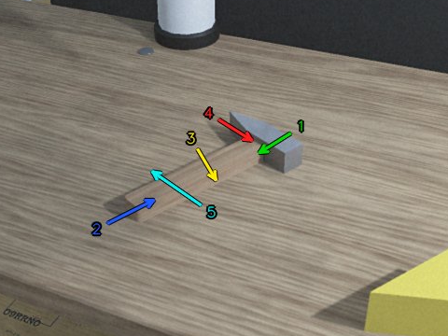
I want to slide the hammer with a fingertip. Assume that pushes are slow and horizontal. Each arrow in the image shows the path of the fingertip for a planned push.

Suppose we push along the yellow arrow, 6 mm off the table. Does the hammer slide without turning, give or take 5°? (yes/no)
no
